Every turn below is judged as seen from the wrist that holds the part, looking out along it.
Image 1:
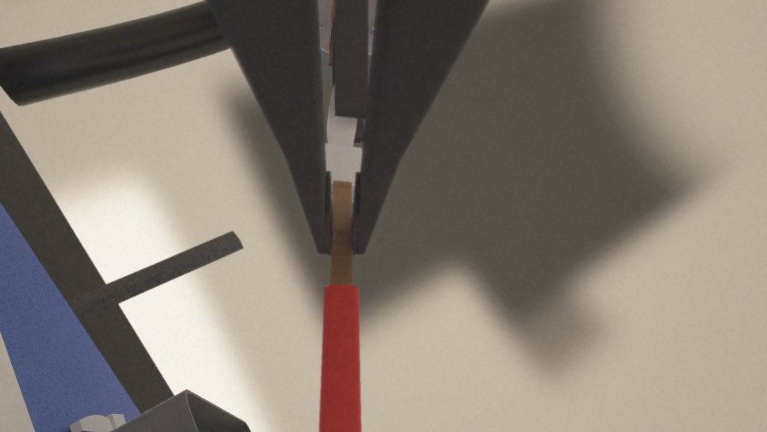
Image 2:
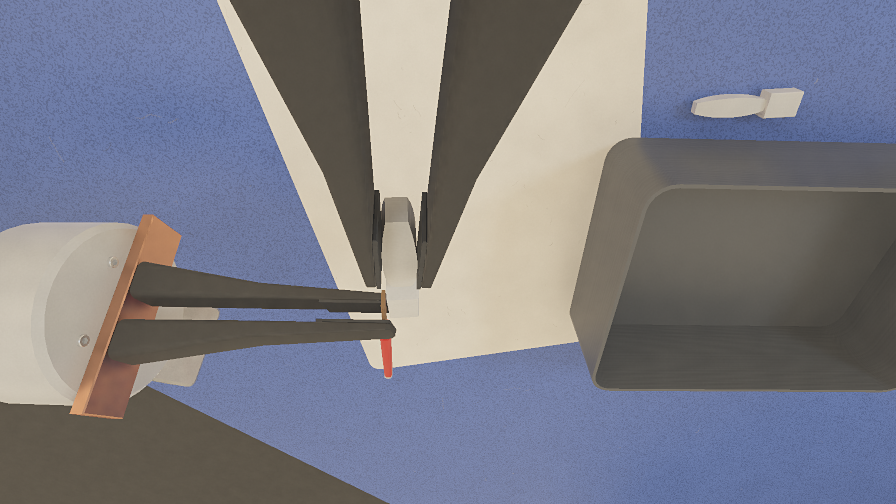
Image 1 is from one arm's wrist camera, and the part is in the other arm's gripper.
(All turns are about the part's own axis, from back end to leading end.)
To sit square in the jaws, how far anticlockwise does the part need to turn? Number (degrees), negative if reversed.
-3
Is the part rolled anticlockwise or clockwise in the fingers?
anticlockwise
